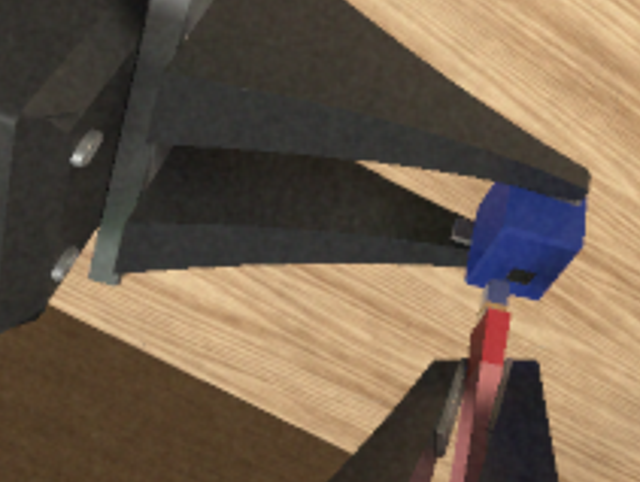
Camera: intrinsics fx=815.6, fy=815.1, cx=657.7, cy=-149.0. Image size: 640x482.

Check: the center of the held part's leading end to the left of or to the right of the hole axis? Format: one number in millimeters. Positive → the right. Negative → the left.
-4
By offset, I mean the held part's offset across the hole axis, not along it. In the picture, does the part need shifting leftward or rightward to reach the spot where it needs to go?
It needs shifting rightward.
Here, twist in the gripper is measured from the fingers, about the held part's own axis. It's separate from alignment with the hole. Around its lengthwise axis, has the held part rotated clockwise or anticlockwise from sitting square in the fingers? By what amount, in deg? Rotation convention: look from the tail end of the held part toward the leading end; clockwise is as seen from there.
Can't tell exactly from this view: probably between 57° clockwise and 6° anticlockwise. I'd look again from closer, or from another side.
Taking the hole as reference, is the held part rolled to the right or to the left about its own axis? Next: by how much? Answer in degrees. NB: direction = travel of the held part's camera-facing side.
Can't tell exactly from this view: probably between 48° left and 15° right. A closer look or another angle would help.
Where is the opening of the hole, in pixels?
(520, 276)
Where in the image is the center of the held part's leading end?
(496, 284)
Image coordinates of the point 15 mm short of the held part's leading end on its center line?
(483, 374)
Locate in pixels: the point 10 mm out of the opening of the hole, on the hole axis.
(513, 333)
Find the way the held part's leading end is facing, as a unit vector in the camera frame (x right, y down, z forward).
[-0.02, -0.57, 0.82]
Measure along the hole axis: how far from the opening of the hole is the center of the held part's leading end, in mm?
2 mm
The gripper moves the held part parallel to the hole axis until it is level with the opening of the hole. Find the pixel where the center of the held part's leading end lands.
(498, 273)
